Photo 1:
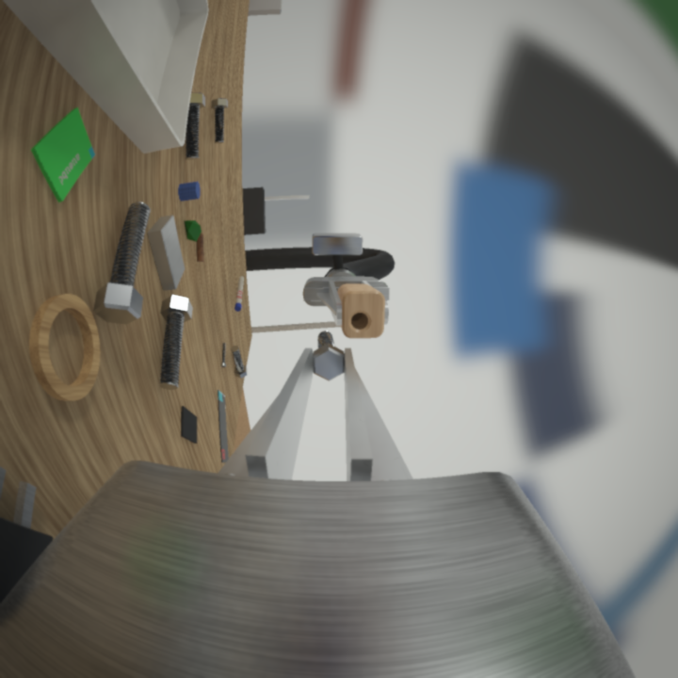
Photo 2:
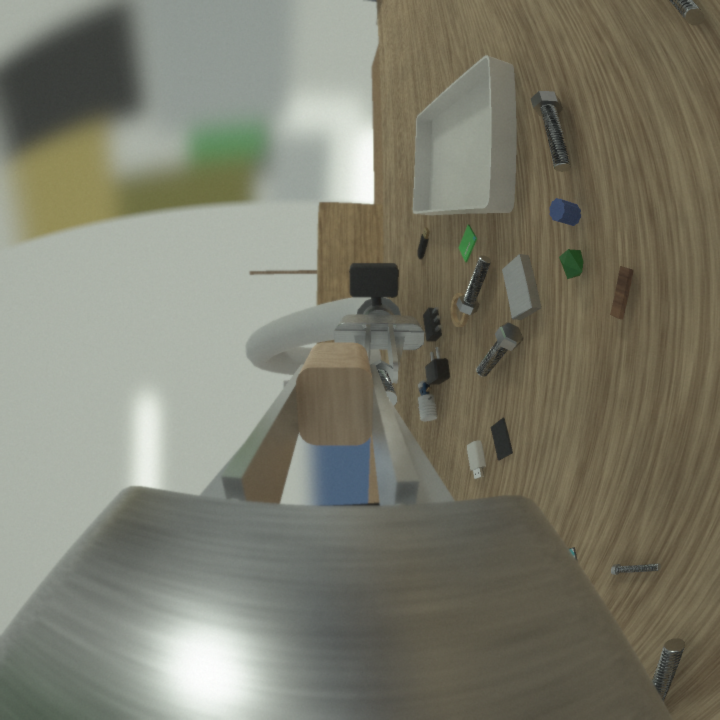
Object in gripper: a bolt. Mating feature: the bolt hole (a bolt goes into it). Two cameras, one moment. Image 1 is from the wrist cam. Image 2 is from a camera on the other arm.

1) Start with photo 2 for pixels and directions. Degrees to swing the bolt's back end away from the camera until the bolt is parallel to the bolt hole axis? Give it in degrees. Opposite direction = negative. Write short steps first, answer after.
Tip at x=388, y=399
50 mm back along its center line: x=380, y=375
If it were straight, that would be at x=381, y=375
The difference has a component of 0.3 px away from the camera
At about 1.26 px/mm, that's 0.3 / 1.26 = 0.2 mm
Its back end leans asin(0.2 / 50) = 0° that way
=> 0
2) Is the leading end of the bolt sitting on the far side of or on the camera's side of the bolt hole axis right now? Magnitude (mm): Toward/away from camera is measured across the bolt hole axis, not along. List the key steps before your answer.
Photo 2: tip at x=388, y=399, bolt hole at x=344, y=380
Photo 1: tip at x=325, y=337, bolt hole at x=360, y=321
Let g be the gap along the axis, d the offset away from photo 2's camera, and s the offset to the right in photo 2
s ≈ 24.9 mm
In photo 2 it looks -9.9 mm out along the axis: 0.32 g - 0.93 d + 0.19 s = -9.9
In photo 1 it looks -3.8 mm out along the axis: 0.26 g + 0.74 d - 0.62 s = -3.8
Solving: g = 0.0 mm, d = 15.7 mm
=> Far side, 15.7 mm
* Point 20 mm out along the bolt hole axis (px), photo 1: x=364, y=328
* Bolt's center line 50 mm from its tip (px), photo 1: x=328, y=360
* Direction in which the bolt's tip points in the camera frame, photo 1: [-0.06, -0.28, 0.96]
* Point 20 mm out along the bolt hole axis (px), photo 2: x=344, y=371
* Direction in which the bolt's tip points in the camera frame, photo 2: [0.01, 0.25, -0.97]
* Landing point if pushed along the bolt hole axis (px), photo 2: x=388, y=399
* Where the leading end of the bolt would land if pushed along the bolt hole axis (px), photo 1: x=325, y=337
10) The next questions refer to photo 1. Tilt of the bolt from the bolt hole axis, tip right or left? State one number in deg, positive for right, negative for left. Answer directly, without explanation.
0
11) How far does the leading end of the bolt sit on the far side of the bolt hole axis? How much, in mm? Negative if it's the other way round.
+3.1
